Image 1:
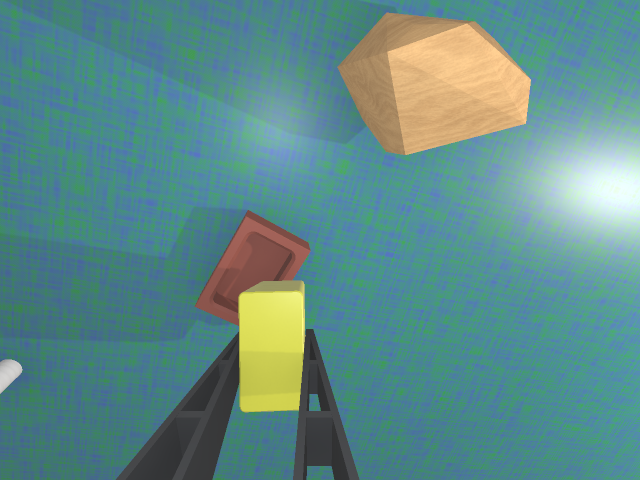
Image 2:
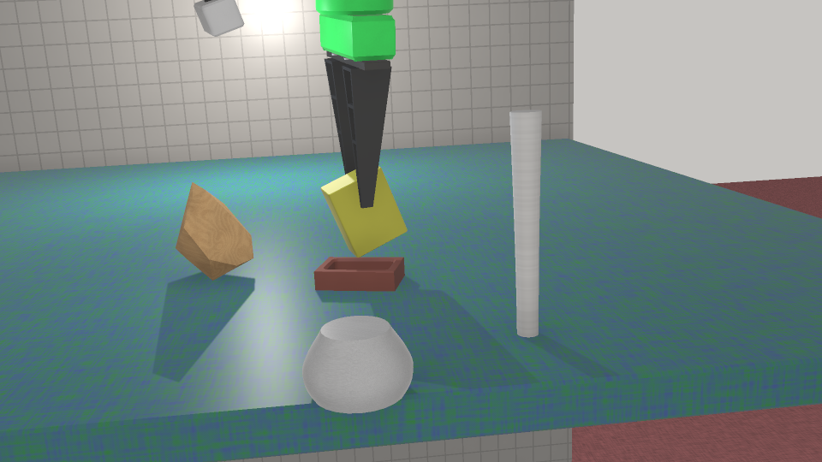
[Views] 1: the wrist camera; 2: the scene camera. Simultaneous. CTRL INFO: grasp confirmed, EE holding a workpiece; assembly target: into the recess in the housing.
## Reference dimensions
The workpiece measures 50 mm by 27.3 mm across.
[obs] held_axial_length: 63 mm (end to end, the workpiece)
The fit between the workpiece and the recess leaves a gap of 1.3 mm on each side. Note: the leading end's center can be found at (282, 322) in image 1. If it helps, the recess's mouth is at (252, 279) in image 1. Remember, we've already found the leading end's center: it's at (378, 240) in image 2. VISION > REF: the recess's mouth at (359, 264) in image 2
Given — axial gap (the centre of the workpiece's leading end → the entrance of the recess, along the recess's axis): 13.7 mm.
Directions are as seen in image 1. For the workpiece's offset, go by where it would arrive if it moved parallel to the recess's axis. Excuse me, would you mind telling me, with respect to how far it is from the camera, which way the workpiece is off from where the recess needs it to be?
Too far from the camera

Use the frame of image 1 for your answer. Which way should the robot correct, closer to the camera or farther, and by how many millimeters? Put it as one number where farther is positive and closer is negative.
-21 mm

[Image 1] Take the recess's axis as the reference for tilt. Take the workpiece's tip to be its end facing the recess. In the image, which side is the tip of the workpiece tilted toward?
Right

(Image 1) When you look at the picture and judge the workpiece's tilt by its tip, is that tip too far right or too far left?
The tip is too far right.

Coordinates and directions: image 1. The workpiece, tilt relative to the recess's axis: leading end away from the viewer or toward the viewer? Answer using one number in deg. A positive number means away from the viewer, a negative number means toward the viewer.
21

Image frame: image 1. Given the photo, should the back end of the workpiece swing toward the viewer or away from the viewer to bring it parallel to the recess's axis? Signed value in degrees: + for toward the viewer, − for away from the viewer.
-21

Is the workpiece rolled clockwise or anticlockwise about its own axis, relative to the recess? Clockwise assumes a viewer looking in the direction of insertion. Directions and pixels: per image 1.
anticlockwise

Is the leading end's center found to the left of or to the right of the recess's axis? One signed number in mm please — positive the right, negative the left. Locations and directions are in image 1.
20

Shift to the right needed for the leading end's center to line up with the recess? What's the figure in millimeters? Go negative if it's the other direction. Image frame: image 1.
-20
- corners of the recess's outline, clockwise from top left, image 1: (250, 232), (294, 255), (253, 321), (210, 302)
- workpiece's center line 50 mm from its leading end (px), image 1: (274, 343)
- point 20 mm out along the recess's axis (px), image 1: (249, 294)
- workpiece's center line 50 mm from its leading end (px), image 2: (356, 190)
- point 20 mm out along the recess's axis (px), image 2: (358, 241)
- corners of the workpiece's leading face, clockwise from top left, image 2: (348, 249), (396, 223), (407, 231), (358, 258)
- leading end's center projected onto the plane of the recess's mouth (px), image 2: (378, 255)
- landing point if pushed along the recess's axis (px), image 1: (282, 310)
